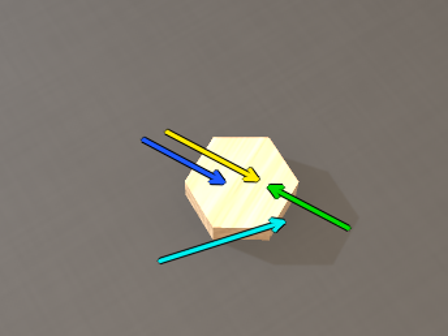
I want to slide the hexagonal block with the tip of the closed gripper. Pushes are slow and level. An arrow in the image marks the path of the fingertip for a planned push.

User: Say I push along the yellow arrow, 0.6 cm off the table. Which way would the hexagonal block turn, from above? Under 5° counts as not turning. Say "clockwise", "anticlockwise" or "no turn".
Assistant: clockwise

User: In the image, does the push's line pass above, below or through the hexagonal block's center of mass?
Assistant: Above it

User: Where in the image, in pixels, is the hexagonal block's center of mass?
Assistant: (241, 188)

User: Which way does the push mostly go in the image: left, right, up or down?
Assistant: right
